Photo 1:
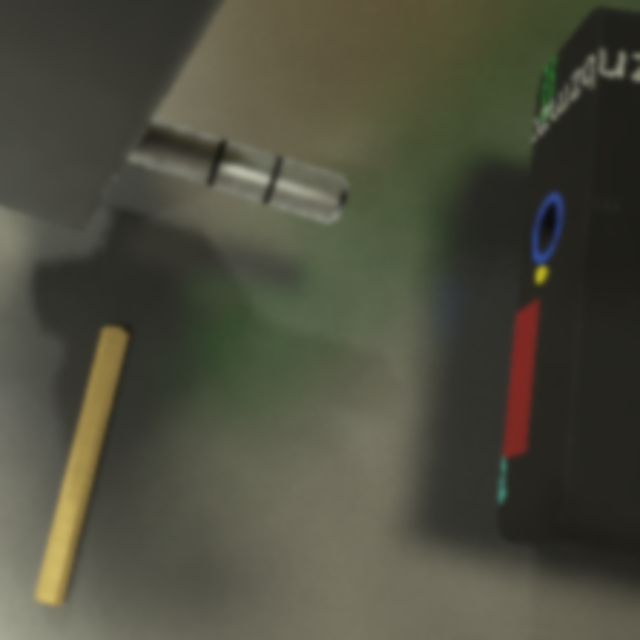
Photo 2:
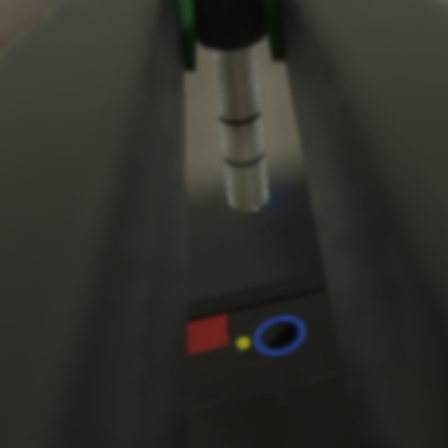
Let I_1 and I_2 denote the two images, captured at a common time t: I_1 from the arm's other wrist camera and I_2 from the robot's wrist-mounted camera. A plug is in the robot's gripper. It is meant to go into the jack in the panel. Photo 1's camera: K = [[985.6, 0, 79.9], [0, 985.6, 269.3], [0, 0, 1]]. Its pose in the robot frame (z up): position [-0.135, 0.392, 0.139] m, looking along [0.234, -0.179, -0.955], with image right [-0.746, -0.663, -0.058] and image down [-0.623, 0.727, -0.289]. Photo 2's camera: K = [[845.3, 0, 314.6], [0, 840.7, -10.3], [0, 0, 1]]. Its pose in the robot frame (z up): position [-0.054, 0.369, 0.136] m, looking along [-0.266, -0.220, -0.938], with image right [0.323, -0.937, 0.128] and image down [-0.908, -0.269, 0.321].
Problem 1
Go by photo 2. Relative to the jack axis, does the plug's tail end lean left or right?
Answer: Right
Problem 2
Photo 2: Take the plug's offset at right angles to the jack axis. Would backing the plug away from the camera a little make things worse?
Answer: Yes
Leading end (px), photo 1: (343, 202)
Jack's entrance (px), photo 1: (547, 228)
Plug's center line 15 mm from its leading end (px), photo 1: (231, 167)
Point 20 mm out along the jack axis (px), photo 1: (383, 199)
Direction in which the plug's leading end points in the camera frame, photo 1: [0.95, 0.31, -0.10]
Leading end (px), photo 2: (249, 203)
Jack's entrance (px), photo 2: (279, 335)
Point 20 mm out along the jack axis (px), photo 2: (255, 237)
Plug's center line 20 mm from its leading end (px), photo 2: (237, 95)
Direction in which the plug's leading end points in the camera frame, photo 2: [0.06, 0.93, 0.37]
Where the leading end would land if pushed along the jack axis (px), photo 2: (278, 321)
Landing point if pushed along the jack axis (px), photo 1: (537, 236)
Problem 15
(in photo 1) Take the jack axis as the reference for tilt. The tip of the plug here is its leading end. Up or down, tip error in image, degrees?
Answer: Down 7°
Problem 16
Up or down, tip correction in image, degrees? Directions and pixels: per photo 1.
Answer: Up 7°
